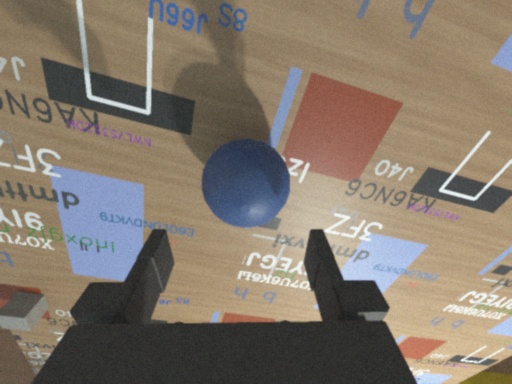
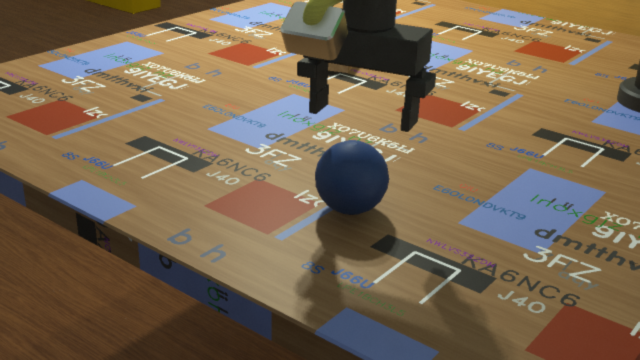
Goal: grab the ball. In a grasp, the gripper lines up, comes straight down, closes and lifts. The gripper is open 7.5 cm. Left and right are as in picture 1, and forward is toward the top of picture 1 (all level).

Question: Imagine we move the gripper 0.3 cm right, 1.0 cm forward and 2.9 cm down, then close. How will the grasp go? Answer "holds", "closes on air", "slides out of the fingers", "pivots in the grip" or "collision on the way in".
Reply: slides out of the fingers

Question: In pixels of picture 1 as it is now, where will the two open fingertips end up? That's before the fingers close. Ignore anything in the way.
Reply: [185, 201] and [302, 202]

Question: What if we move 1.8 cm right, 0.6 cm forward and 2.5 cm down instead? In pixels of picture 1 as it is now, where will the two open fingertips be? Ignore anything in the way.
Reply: [209, 210] and [326, 210]

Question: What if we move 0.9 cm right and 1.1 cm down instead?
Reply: [192, 232] and [316, 232]

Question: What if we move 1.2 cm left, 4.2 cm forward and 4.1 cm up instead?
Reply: [54, 246] and [313, 245]

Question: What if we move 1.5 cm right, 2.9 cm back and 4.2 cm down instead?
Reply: [214, 233] and [309, 233]

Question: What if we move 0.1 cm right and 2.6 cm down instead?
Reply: [184, 217] and [298, 217]

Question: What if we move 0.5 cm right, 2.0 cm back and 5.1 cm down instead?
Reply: [202, 217] and [295, 218]

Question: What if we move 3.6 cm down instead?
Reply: [187, 208] and [294, 208]

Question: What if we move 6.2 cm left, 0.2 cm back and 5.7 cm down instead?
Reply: [114, 196] and [211, 196]
